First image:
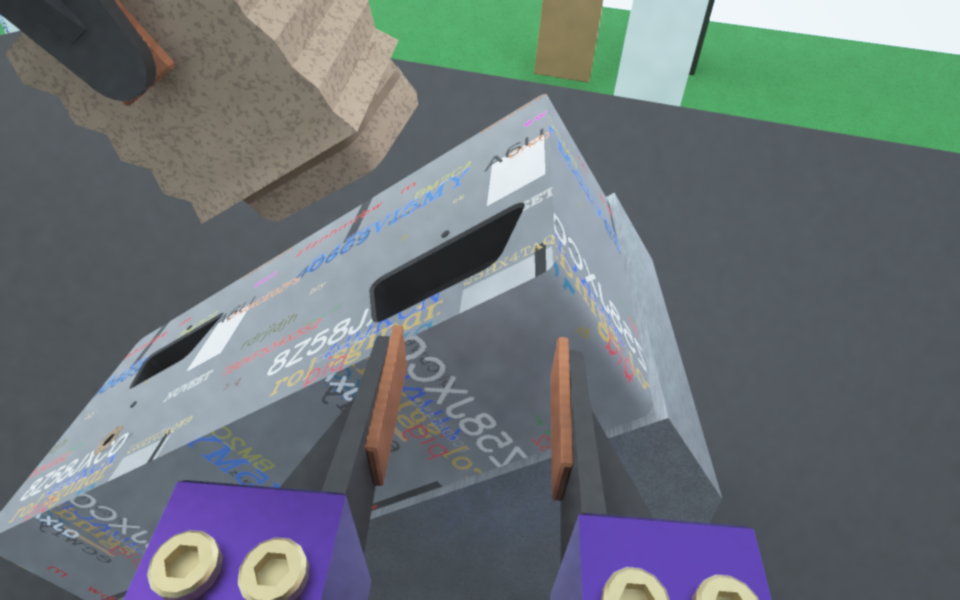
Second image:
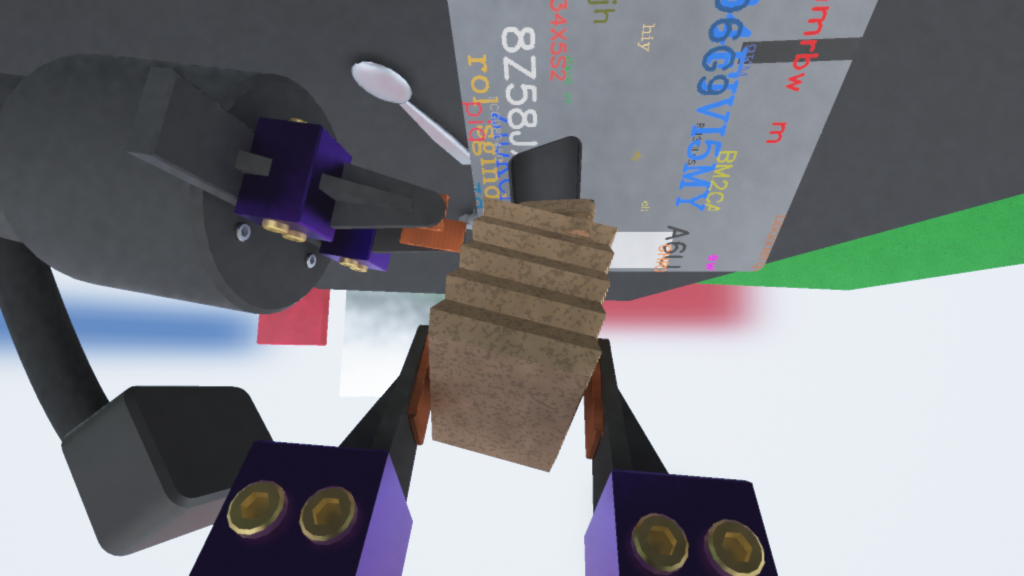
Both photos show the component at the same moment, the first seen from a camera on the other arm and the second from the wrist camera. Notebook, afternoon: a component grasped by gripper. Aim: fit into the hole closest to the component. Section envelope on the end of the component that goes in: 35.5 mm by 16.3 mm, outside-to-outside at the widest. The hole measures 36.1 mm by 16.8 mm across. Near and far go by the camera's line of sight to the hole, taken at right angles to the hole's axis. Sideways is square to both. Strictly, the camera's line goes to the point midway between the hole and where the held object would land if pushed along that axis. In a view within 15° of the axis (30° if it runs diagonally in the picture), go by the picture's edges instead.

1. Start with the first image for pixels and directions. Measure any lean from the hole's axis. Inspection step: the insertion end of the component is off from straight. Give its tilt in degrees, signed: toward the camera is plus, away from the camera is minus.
-7.7°

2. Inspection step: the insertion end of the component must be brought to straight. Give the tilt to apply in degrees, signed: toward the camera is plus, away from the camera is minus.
7.7°

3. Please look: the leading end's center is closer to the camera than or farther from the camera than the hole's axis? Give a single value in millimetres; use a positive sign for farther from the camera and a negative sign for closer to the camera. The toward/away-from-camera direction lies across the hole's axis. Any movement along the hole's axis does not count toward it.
+2.0

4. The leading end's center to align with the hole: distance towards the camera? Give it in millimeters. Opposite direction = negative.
+2.0

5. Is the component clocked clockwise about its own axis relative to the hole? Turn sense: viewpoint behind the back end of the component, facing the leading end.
yes
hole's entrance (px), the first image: x=438, y=267
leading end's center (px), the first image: x=334, y=169
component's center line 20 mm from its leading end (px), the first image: x=240, y=73
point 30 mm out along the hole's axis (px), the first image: x=331, y=135
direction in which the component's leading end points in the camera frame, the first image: [0.56, 0.58, 0.59]
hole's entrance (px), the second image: x=545, y=203
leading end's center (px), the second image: x=543, y=255
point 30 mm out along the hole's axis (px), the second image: x=541, y=282
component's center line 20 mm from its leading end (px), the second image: x=523, y=322
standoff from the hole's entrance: 25.2 mm
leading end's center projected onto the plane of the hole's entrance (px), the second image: x=546, y=191
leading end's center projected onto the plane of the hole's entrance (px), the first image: x=422, y=274

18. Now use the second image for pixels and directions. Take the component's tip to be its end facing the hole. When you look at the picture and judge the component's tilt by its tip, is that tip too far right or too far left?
The tip is too far right.
